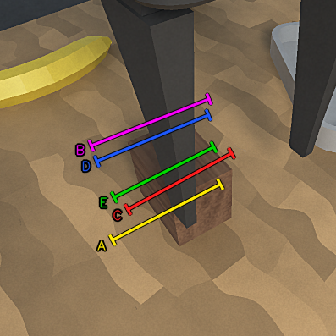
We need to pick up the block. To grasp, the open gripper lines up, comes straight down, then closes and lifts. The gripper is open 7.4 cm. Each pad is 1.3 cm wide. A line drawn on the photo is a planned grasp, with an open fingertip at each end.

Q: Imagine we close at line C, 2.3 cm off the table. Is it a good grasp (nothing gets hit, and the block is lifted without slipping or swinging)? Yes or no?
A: Yes
